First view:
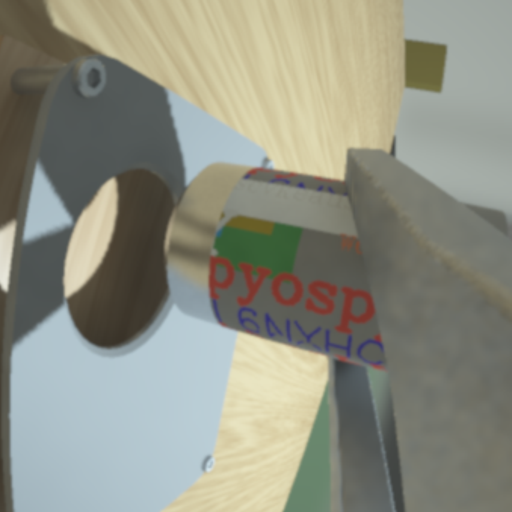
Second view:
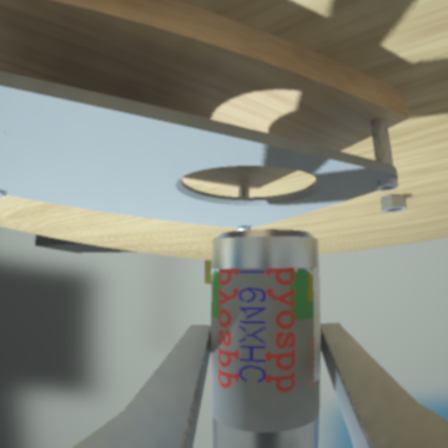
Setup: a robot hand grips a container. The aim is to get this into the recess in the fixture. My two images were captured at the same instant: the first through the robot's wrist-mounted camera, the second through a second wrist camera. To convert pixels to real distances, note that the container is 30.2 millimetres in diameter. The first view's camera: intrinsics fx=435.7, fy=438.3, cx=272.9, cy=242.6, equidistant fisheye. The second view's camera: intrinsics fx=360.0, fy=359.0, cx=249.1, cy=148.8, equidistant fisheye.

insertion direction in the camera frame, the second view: [0.00, -0.93, 0.37]
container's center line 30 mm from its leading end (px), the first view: (354, 272)
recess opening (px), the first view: (137, 262)
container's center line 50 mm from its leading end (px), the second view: (265, 403)
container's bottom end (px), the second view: (265, 235)
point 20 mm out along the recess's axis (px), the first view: (223, 288)
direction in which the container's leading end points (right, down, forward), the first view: [-0.93, -0.20, 0.32]
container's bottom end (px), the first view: (202, 238)

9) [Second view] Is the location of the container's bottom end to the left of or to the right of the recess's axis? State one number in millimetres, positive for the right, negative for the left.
+4.6

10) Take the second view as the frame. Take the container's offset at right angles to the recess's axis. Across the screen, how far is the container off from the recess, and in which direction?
4.6 mm to the right
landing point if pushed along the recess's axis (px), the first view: (154, 226)

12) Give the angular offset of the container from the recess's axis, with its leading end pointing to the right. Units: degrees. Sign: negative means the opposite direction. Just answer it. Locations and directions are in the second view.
0.0
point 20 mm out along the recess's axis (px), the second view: (248, 261)
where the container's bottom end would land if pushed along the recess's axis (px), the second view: (264, 195)
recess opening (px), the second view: (248, 189)

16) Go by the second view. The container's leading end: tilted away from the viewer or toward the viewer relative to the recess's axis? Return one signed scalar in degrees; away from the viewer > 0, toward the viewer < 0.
-1.3

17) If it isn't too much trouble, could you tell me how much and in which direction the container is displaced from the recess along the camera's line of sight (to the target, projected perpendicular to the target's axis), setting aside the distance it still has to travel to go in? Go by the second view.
7.1 mm away from the camera

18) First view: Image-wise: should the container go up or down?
Down

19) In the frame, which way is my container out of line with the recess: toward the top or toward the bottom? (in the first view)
top
